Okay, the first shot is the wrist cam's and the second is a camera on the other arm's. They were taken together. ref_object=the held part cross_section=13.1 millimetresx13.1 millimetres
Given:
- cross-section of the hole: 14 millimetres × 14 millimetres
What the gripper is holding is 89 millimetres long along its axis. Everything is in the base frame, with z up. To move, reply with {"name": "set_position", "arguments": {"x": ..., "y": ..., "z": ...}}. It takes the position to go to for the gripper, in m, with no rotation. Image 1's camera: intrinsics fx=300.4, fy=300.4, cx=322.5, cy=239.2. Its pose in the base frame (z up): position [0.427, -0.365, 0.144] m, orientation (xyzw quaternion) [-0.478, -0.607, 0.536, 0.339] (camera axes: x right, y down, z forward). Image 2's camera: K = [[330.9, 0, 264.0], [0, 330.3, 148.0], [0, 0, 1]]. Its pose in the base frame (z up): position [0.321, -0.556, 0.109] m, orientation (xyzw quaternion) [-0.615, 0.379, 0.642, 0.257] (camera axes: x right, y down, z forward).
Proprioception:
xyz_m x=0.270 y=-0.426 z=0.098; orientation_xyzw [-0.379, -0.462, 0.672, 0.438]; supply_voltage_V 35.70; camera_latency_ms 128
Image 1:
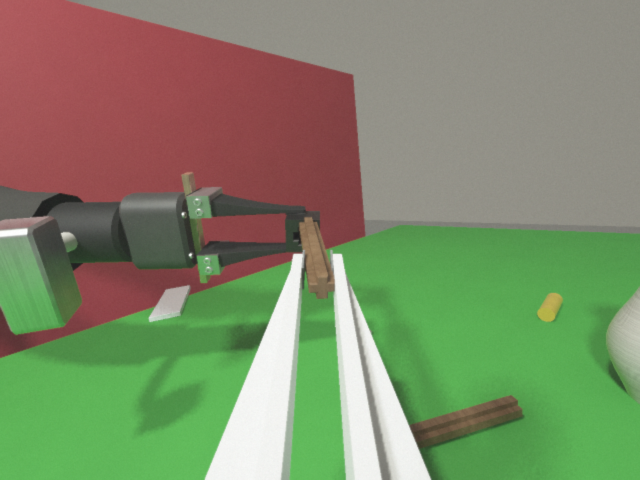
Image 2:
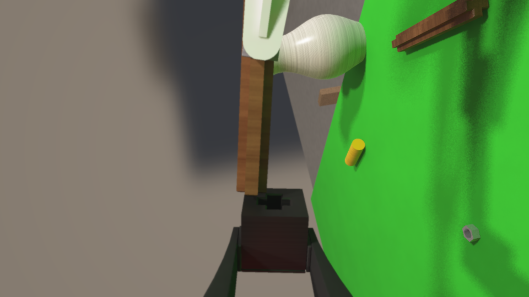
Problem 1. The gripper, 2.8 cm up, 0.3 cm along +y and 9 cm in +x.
{"name": "set_position", "arguments": {"x": 0.360, "y": -0.423, "z": 0.126}}
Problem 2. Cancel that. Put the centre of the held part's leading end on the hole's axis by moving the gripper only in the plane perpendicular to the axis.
{"name": "set_position", "arguments": {"x": 0.270, "y": -0.432, "z": 0.089}}
